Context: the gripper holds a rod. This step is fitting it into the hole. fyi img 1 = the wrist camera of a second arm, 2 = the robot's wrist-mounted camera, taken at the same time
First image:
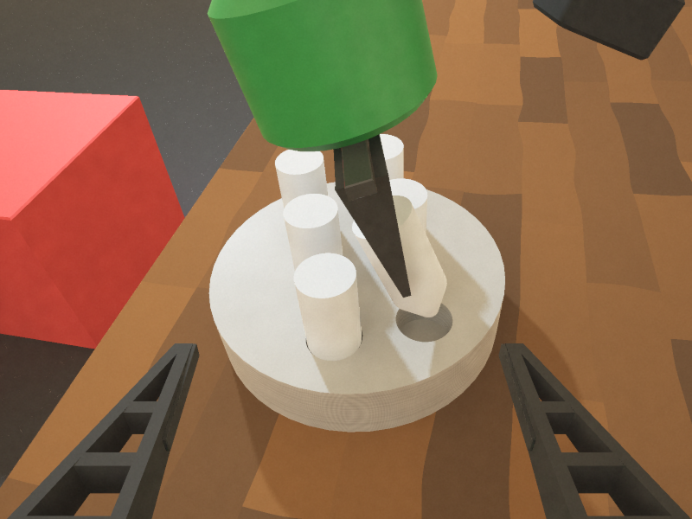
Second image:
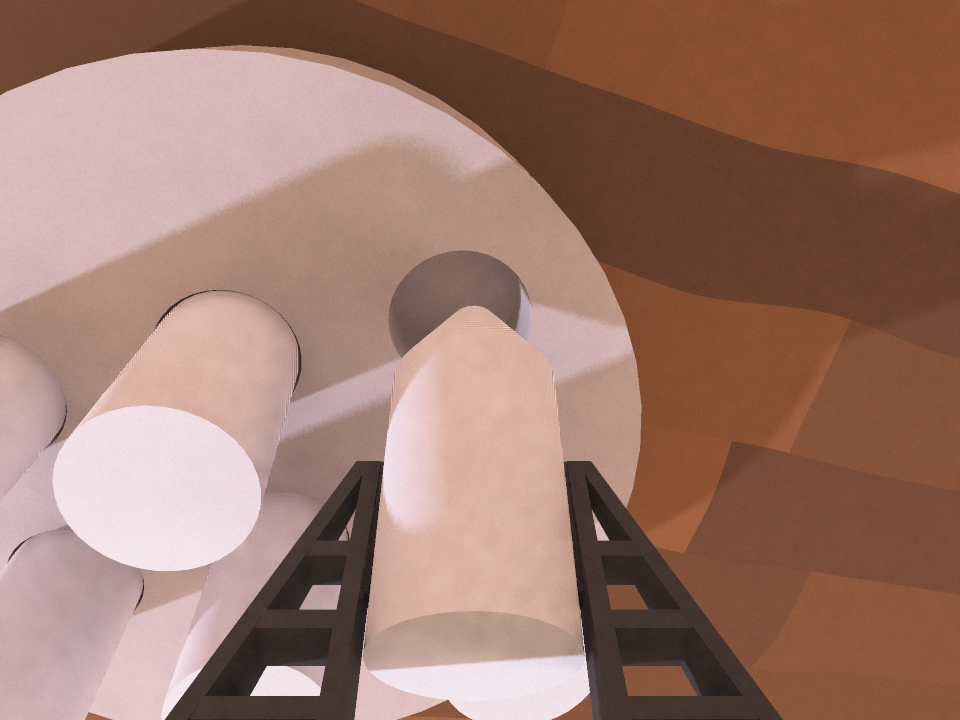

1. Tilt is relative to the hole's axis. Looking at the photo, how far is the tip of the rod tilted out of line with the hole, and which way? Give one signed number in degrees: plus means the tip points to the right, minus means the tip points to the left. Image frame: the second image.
10°
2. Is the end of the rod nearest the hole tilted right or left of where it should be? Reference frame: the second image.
right
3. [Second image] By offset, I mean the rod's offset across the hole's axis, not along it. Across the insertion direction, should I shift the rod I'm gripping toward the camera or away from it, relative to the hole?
I should shift it away from the camera.
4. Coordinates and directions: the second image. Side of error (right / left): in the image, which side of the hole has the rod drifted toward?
Right
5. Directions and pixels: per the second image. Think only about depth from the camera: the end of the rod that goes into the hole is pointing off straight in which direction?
Toward the camera
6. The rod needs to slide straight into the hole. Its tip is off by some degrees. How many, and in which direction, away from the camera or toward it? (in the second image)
19 degrees, toward the camera.
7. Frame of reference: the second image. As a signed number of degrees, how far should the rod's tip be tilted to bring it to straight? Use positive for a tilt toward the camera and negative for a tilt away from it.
-19°
